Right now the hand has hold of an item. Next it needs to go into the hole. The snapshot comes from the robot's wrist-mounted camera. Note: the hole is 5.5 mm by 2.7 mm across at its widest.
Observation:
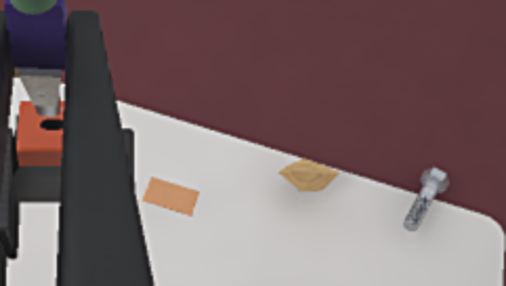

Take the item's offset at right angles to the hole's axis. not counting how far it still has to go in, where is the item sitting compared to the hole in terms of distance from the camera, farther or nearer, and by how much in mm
nearer, 2.9 mm
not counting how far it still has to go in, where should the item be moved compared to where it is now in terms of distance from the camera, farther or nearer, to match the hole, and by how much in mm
farther, 2.9 mm
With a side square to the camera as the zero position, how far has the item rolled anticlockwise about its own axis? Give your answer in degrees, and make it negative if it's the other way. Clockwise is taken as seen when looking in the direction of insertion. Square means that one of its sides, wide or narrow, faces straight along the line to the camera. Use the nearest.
-12
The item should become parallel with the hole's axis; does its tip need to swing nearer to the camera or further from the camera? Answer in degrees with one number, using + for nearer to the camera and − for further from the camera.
-1
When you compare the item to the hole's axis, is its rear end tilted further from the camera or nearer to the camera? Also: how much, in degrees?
1° further
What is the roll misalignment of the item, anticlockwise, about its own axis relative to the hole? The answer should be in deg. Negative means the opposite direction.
-4
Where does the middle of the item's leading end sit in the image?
(48, 111)
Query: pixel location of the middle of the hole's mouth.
(53, 124)
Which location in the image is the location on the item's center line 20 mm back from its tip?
(41, 53)
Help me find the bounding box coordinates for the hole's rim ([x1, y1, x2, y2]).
[39, 118, 66, 130]
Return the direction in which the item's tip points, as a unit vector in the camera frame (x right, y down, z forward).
[0.01, 0.59, 0.81]
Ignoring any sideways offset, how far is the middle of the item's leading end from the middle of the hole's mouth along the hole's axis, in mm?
10.5 mm
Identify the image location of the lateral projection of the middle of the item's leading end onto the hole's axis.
(50, 98)
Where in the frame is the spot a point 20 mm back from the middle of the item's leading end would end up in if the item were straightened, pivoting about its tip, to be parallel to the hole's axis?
(42, 54)
